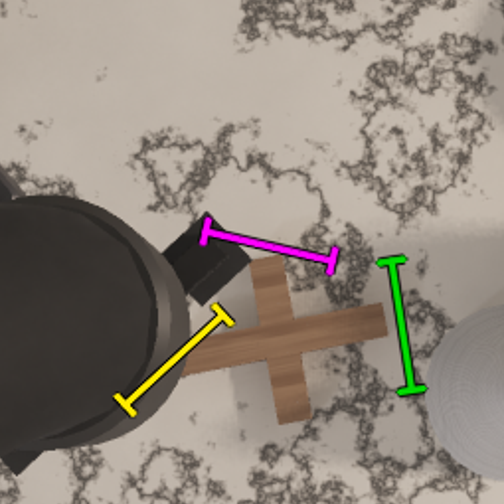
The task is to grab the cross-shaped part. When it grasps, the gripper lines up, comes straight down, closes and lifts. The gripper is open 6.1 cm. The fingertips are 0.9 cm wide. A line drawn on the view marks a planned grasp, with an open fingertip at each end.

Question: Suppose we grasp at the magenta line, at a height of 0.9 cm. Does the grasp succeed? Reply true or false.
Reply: false
